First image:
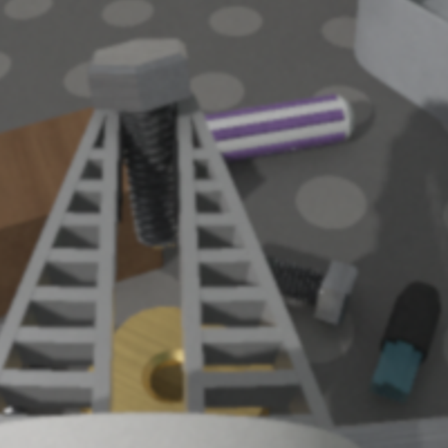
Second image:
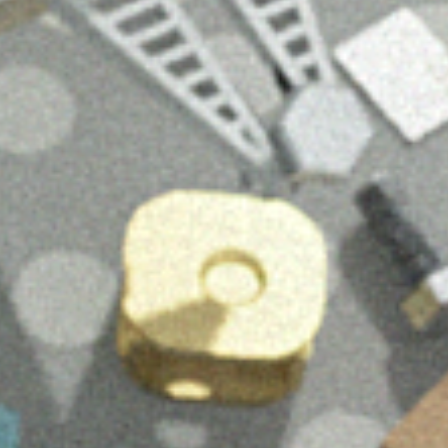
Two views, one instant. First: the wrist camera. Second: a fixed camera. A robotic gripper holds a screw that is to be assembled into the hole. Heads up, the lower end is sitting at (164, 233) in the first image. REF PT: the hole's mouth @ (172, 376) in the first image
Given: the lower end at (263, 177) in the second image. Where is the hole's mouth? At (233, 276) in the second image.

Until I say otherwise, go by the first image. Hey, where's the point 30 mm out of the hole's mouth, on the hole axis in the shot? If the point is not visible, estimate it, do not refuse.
(164, 314)

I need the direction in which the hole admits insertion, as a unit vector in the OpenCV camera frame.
[0.08, 0.74, 0.67]

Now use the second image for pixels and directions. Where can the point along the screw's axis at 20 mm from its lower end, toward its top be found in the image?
(294, 153)

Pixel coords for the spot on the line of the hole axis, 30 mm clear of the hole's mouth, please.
(246, 210)

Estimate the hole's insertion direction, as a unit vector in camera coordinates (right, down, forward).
[-0.03, 0.50, 0.87]

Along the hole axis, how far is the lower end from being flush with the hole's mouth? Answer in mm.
53 mm

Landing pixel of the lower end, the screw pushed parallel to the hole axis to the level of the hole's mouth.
(238, 297)

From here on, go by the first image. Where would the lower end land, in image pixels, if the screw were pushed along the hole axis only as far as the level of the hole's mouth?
(177, 358)

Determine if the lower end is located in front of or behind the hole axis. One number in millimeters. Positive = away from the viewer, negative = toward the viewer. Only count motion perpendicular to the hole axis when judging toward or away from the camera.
5

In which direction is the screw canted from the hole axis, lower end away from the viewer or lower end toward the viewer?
Toward

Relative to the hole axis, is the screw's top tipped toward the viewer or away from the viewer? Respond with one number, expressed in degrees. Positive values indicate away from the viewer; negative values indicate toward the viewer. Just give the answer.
20.2

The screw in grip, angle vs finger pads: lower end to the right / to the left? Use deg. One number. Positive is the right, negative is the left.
8.2

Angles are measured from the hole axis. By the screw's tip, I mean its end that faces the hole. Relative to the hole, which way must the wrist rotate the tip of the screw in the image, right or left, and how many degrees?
Left, 2.2 degrees
